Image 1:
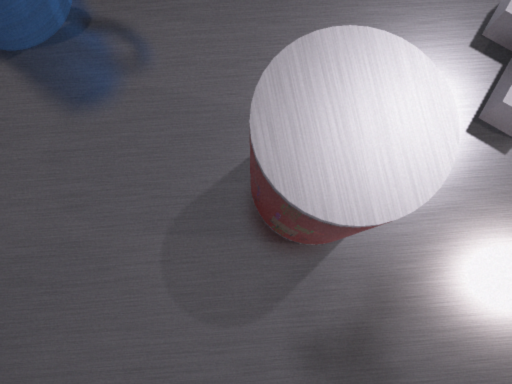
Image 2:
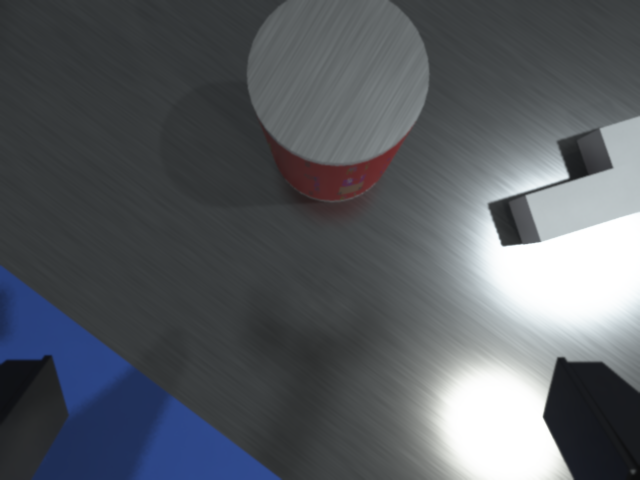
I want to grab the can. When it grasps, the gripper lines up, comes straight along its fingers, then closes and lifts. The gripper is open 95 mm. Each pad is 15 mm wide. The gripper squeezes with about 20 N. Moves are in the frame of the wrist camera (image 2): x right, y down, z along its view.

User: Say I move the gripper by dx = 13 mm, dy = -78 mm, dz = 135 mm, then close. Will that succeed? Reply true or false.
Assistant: true

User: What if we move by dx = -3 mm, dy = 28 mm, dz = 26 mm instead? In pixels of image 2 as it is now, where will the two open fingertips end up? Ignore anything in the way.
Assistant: [102, 469] and [490, 470]

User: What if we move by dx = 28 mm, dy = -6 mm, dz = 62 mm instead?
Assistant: [248, 310] and [550, 311]

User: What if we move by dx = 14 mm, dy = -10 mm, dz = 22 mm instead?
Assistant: [166, 317] and [567, 318]

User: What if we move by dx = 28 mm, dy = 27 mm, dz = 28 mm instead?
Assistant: [229, 460] and [610, 462]

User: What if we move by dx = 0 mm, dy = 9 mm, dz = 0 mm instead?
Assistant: [61, 429] and [548, 431]

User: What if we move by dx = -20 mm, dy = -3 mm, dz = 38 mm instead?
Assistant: [57, 334] and [409, 336]
